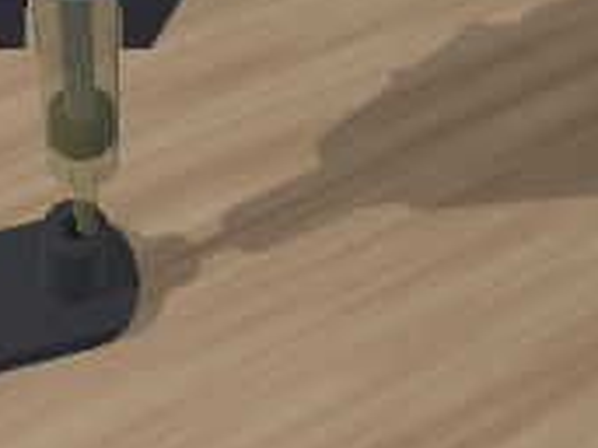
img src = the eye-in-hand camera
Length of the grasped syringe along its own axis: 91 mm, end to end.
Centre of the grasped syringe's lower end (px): (87, 226)

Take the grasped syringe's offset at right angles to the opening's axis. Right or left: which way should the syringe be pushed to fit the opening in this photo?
It should be pushed to the left.

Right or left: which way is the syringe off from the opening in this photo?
It's off to the right.
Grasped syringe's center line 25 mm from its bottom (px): (82, 149)
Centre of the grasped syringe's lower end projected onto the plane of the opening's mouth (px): (87, 226)
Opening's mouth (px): (75, 227)

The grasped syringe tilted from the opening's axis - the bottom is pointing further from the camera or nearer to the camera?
Nearer

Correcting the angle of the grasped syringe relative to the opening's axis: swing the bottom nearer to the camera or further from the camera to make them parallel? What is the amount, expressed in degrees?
4 degrees further
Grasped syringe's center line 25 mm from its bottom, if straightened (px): (93, 157)
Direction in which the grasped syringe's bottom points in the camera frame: [0.04, 0.61, 0.79]
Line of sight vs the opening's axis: 28 degrees

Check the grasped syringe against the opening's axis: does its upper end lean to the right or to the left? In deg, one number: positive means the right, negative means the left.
-4

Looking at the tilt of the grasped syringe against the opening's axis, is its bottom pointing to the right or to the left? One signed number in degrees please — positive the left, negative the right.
-4
